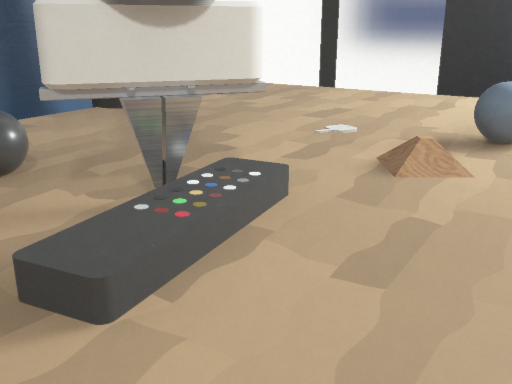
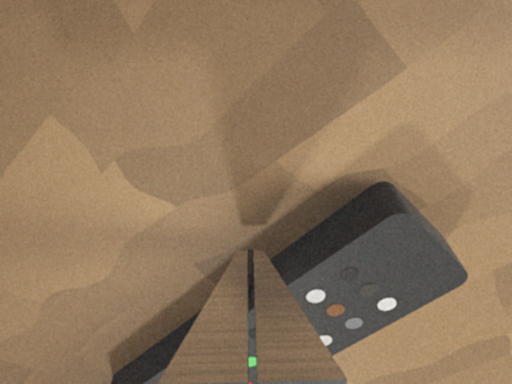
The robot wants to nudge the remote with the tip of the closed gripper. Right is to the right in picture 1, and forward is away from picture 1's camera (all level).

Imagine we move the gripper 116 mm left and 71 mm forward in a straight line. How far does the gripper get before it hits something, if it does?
About 112 mm
